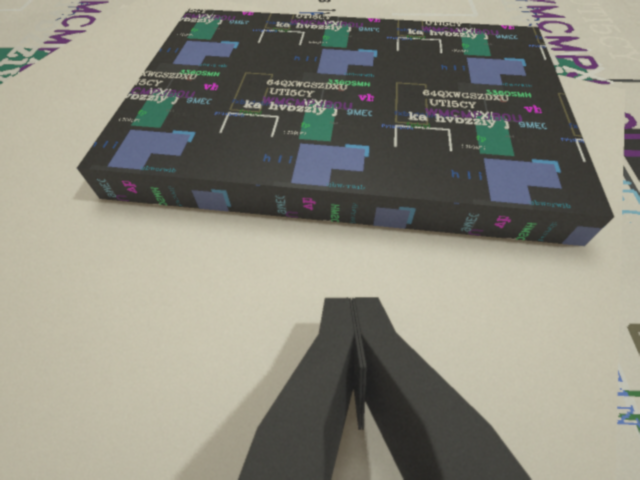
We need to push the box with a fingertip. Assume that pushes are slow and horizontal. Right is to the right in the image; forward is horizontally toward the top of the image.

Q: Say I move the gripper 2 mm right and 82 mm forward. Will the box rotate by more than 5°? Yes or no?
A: No
